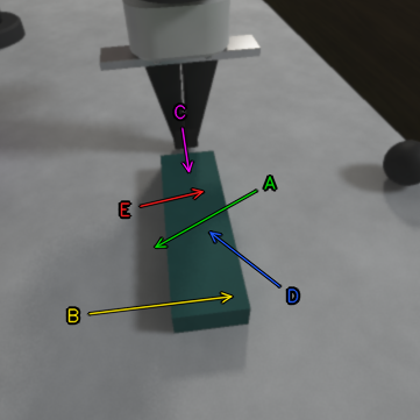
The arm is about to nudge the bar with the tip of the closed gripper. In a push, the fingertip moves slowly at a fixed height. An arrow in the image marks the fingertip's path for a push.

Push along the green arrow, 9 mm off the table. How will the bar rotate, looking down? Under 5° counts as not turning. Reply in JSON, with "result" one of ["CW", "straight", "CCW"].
{"result": "CCW"}
